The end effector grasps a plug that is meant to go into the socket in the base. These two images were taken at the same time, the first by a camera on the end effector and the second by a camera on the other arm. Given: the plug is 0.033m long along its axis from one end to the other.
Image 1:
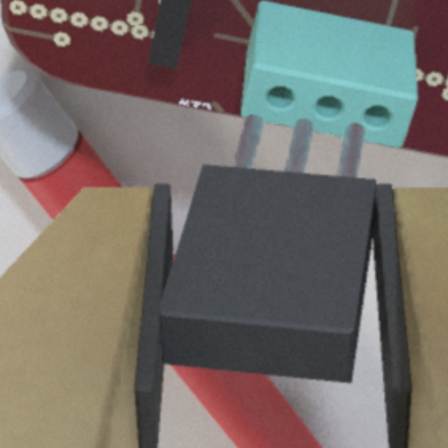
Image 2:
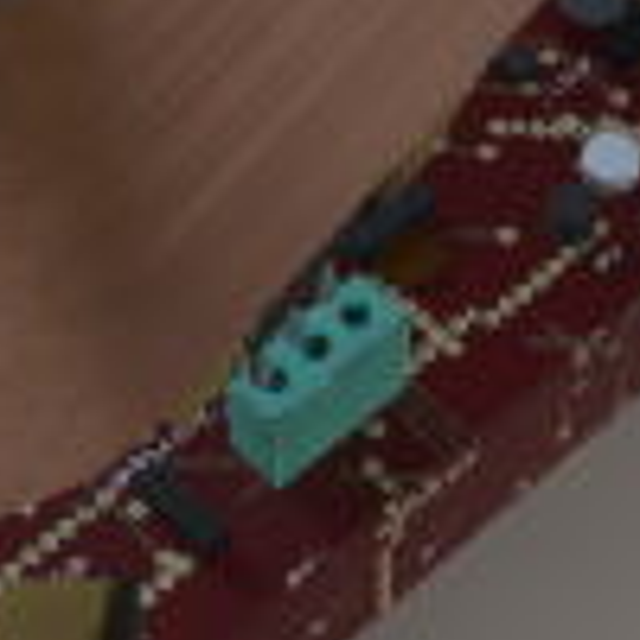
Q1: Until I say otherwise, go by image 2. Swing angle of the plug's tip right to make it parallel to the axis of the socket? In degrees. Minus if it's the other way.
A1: -4

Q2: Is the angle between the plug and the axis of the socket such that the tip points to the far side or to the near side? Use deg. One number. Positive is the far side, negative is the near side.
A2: +4

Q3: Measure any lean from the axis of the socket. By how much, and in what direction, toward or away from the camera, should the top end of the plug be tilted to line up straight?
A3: 4° away from the camera

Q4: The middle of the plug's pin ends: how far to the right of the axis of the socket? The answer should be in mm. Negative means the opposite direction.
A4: -2

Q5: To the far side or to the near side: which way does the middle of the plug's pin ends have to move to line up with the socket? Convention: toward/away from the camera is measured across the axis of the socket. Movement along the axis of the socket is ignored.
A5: Far side

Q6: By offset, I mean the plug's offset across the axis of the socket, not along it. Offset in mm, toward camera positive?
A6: 1 mm

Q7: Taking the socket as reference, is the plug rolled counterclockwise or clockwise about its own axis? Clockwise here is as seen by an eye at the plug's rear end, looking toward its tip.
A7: Counterclockwise
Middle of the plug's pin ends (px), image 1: [304, 126]
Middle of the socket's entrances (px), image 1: [328, 108]
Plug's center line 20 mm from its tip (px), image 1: [276, 253]
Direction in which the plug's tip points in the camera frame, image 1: [0.14, -0.55, 0.82]
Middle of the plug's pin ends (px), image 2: [294, 336]
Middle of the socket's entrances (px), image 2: [317, 345]
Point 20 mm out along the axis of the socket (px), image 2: [311, 222]
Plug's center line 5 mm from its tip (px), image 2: [288, 310]
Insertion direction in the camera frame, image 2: [-0.02, 0.49, 0.87]
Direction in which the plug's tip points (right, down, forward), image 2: [0.05, 0.42, 0.91]
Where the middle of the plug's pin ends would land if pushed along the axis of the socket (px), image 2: [296, 360]
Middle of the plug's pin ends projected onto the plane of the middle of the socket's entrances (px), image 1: [305, 102]

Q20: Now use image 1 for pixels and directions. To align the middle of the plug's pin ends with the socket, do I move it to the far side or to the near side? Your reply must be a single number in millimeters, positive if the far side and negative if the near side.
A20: +1

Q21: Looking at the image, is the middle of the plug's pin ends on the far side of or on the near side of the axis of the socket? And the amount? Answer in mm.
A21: 1 mm to the near side
